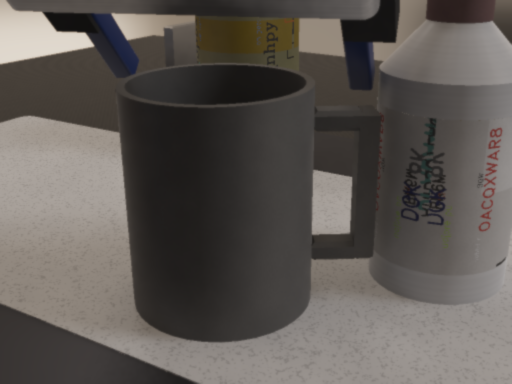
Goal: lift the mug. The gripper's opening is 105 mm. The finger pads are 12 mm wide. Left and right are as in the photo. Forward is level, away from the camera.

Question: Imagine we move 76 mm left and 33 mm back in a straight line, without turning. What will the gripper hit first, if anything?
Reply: The mug
